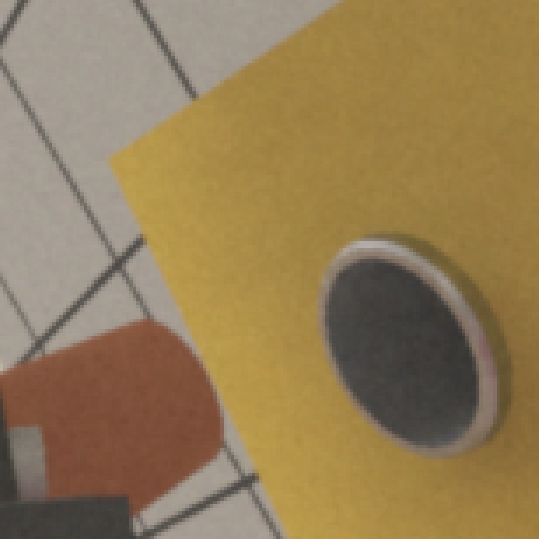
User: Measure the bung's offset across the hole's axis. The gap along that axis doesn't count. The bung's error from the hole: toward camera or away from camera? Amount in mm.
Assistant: Away from camera, 1.4 mm.
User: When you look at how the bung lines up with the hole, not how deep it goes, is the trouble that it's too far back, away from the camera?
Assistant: Yes
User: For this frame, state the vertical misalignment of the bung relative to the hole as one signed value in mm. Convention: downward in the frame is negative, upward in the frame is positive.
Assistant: +5.6 mm
